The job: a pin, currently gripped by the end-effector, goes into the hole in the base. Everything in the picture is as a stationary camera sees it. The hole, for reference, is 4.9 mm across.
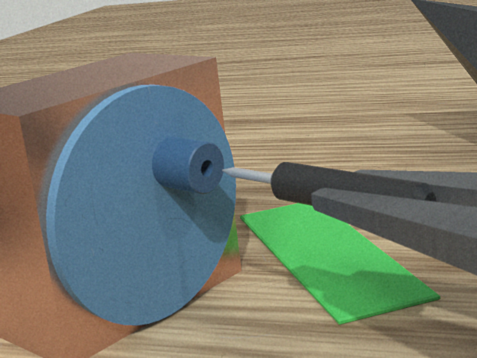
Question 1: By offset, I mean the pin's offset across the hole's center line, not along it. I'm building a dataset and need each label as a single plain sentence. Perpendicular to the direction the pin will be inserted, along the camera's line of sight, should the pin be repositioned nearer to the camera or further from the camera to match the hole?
It should be repositioned further from the camera.
